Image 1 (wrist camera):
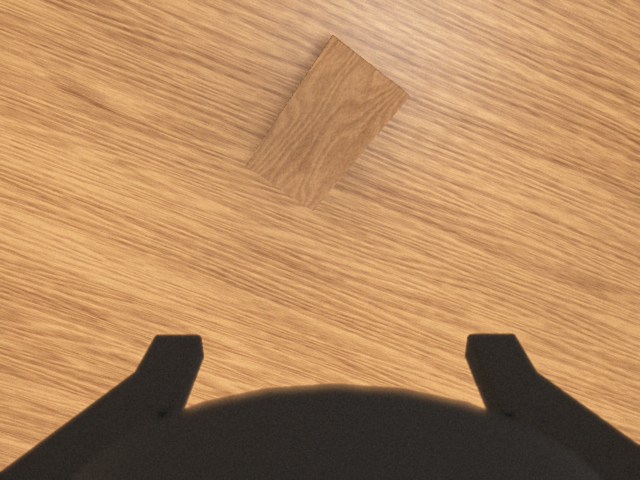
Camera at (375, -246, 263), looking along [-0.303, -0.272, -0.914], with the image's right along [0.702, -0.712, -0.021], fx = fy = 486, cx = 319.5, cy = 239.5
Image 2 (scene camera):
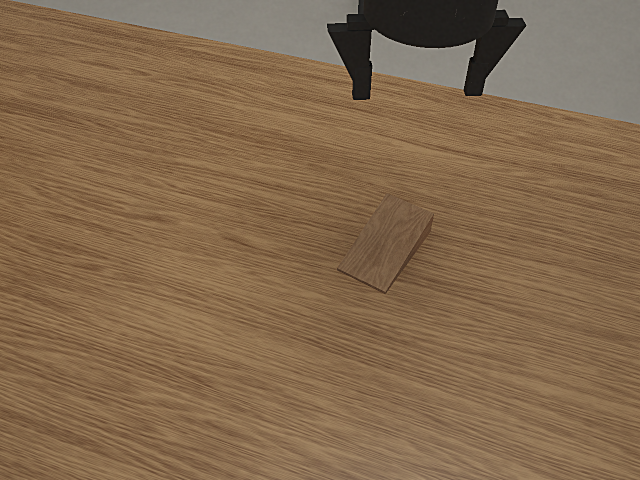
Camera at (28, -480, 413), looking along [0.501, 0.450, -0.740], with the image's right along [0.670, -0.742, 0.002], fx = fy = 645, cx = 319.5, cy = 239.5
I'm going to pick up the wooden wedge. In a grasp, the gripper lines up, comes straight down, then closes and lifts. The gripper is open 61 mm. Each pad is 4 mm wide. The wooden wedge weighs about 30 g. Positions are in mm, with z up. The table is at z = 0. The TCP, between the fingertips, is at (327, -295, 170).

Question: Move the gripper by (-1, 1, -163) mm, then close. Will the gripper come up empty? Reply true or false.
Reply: true

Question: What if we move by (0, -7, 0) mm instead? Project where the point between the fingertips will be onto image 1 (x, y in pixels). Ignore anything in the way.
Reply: (355, 364)

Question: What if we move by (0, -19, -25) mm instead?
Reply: (378, 331)

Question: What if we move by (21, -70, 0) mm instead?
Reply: (579, 457)

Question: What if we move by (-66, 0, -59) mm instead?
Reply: (210, 352)

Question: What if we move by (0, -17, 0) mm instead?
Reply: (381, 386)

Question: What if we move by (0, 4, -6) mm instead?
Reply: (321, 321)
